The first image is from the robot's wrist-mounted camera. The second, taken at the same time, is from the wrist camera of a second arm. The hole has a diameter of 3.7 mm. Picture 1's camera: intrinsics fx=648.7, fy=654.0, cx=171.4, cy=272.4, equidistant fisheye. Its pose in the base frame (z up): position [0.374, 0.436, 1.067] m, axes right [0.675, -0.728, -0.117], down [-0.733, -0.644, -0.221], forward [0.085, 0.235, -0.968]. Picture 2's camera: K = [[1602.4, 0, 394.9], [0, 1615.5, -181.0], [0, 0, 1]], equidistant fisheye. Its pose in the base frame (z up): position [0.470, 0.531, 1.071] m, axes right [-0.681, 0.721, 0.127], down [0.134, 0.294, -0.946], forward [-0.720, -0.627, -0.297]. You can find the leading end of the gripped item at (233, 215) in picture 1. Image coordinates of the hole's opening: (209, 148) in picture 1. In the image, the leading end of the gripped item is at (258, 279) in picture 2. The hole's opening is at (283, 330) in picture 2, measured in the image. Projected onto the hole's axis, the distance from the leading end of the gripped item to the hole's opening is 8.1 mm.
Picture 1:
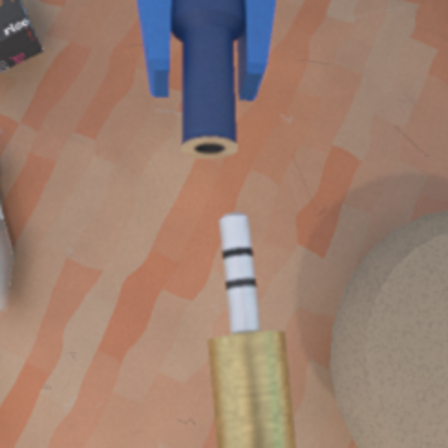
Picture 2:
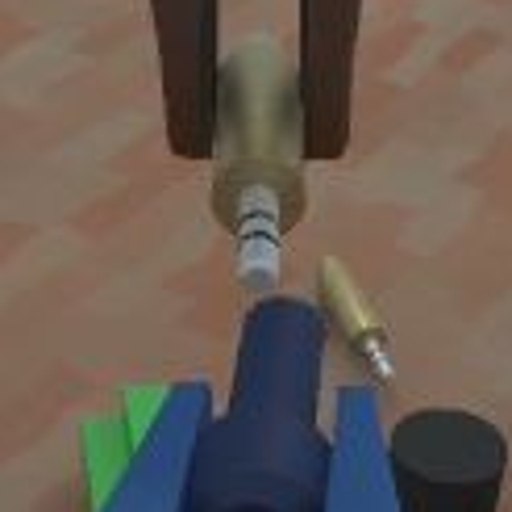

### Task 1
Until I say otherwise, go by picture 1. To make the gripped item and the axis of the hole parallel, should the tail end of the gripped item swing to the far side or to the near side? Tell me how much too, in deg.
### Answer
1 degree to the near side

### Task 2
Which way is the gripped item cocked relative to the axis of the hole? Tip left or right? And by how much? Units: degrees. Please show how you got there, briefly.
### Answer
Tip at (233, 215)
20 mm back along its center line: (251, 389)
If it were straight, that would be at (235, 390)
The difference has a component of 16.4 px right
At about 8.96 px/mm, that's 16.4 / 8.96 = 1.8 mm
Its tail end leans asin(1.8 / 20) = 5° that way, so its tip points left
Answer: 5 degrees left
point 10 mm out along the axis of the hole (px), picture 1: (210, 230)
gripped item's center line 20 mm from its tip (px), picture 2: (258, 169)
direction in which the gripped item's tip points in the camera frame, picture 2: [0.08, 0.26, -0.96]
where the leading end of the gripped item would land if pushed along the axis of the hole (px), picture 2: (249, 333)
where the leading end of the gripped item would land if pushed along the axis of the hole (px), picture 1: (232, 149)
